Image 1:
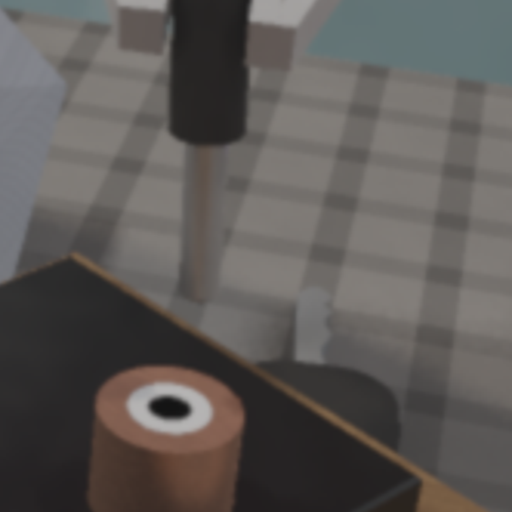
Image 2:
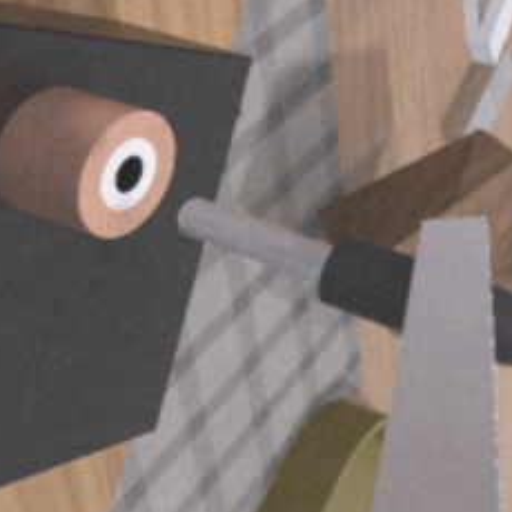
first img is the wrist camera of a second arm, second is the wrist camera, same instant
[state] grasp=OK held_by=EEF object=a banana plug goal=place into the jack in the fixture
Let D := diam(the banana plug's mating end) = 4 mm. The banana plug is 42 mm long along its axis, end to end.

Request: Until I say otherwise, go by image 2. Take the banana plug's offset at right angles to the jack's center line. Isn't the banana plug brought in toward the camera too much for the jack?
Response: Yes
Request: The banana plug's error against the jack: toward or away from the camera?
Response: Toward
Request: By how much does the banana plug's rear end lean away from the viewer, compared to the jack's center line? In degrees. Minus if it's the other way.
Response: 2.9
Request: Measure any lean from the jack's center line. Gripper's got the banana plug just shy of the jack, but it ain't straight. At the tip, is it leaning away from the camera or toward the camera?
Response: Toward
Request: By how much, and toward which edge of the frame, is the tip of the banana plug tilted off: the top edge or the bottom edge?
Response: 1.7° toward the top edge
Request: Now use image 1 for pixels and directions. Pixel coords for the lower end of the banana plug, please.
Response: (199, 295)
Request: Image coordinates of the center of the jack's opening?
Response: (169, 408)
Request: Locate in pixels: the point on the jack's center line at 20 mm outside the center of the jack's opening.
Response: (189, 231)
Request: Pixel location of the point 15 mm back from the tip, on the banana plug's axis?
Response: (205, 157)
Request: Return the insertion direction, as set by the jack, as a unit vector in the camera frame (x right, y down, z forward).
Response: [-0.04, 0.88, 0.48]
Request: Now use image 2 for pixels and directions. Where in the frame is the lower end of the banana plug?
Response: (186, 214)
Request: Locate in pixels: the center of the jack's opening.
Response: (129, 174)
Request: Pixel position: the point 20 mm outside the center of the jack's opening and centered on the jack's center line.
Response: (284, 223)
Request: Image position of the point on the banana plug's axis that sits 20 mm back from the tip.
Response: (355, 275)
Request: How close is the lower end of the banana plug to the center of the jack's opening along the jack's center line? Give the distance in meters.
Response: 0.0110 m
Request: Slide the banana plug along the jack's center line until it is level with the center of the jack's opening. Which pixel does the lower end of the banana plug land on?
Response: (101, 186)
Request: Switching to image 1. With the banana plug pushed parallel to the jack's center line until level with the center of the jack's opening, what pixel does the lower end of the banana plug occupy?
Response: (188, 389)
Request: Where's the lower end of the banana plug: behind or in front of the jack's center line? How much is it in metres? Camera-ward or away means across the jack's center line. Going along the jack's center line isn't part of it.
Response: 0.0037 m behind
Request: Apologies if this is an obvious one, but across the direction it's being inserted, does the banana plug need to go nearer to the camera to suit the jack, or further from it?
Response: nearer
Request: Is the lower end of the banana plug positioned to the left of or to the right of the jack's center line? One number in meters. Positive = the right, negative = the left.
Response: 0.0016
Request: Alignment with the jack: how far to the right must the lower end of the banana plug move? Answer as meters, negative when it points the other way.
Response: -0.0016
